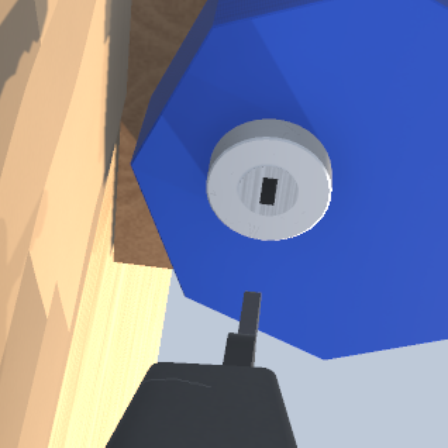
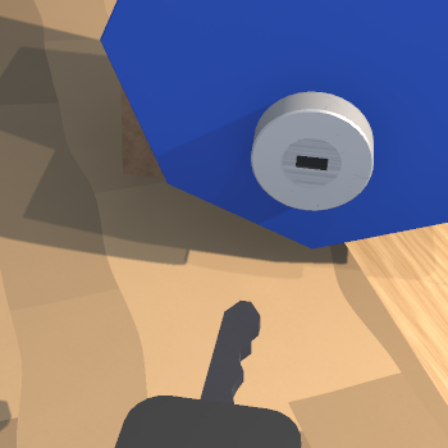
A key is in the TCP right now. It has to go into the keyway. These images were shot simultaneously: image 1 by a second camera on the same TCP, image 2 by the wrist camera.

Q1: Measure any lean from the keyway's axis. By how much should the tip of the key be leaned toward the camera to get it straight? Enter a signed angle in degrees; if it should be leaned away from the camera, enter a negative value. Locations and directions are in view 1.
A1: 4°

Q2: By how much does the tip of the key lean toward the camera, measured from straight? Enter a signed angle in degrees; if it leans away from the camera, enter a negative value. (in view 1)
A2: -4°

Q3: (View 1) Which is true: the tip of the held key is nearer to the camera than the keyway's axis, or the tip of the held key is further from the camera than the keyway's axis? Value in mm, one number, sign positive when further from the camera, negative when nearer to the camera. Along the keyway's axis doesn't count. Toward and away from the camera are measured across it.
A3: -9.1

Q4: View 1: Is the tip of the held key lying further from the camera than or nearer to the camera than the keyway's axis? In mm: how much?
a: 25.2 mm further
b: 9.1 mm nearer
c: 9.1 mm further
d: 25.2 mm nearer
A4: b

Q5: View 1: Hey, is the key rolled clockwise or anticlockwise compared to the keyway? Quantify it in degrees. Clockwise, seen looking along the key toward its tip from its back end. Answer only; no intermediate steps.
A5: Anticlockwise, 4°
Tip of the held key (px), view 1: (253, 296)
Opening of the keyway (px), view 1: (268, 191)
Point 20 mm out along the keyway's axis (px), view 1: (263, 254)
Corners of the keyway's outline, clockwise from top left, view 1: (263, 177), (278, 179), (273, 205), (259, 203)
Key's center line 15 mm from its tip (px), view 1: (244, 358)
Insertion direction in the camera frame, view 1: [0.04, -0.51, 0.86]
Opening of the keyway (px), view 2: (311, 162)
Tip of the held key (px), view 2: (245, 306)
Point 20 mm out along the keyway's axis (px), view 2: (307, 223)
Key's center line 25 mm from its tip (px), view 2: (215, 427)
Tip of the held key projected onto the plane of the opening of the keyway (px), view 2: (266, 163)
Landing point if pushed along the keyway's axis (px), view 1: (266, 152)

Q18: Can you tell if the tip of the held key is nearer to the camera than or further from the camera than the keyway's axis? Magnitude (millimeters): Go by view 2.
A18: Further, 1.5 mm

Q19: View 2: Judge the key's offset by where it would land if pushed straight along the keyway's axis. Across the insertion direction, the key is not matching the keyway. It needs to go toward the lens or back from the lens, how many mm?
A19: Toward the lens, 1.5 mm.

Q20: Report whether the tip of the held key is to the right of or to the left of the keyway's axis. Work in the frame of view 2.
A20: Left
